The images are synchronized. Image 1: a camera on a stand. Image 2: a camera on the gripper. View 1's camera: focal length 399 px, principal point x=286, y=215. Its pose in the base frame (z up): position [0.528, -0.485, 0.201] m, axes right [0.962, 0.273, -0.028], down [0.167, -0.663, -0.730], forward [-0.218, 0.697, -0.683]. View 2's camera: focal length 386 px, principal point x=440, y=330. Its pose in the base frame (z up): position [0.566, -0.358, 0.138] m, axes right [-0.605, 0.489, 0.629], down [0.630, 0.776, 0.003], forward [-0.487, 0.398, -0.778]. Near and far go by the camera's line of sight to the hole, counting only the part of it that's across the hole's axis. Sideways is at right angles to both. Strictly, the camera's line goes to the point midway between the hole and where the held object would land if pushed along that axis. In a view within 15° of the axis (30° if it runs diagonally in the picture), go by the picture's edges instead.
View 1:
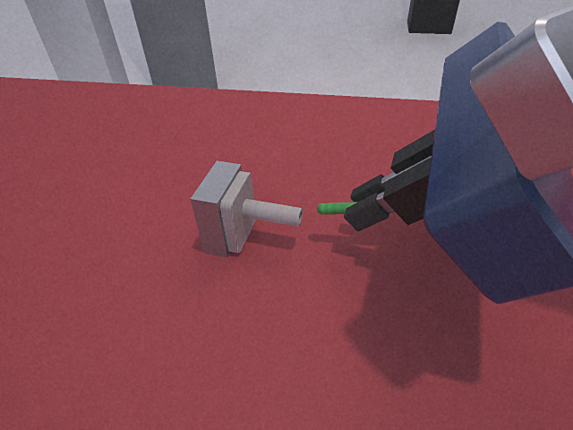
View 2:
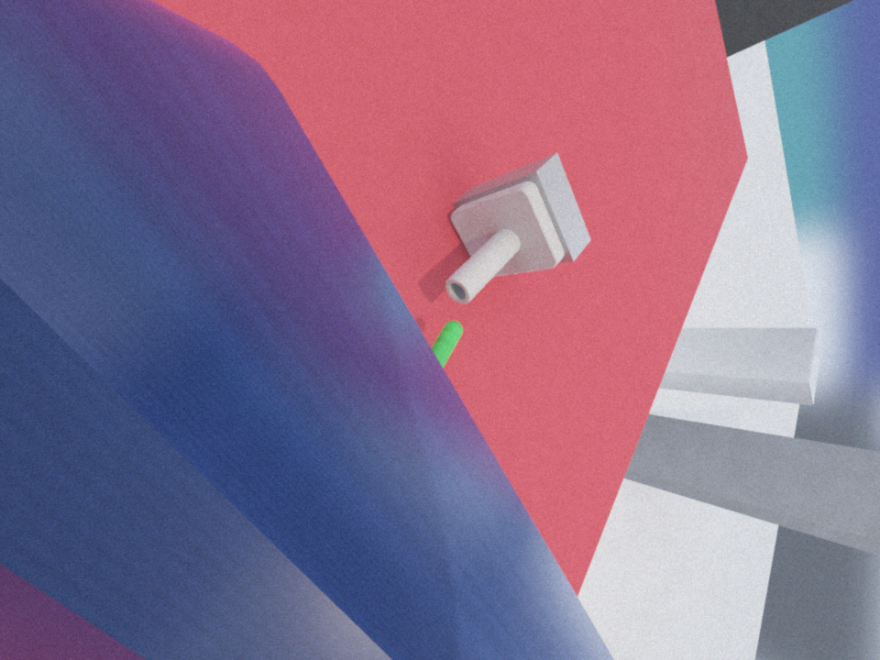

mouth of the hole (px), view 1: x=300, y=217
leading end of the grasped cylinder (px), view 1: x=316, y=209
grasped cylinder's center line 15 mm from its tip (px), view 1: x=340, y=208
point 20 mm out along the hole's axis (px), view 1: x=331, y=222
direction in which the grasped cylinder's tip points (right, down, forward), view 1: [-0.97, 0.03, 0.22]
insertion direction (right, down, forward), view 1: [-0.96, -0.17, 0.22]
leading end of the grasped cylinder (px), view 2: x=457, y=323
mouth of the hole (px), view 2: x=457, y=291
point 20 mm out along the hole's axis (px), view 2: x=424, y=324
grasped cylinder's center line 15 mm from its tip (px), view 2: x=439, y=353
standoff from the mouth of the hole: 9 mm
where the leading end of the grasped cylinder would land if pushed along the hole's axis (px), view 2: x=469, y=309
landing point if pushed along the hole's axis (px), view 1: x=303, y=207
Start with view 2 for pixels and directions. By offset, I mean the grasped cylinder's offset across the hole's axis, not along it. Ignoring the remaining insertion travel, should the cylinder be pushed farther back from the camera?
No.
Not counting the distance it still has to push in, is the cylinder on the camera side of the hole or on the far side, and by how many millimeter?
On the far side, 3 mm.
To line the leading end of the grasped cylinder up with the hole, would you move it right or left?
left
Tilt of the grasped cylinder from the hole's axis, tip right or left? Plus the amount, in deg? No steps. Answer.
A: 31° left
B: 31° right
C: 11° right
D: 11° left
D
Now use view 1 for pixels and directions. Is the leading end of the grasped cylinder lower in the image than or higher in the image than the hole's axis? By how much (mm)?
higher, 7 mm
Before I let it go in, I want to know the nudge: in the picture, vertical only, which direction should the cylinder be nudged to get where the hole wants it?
Down
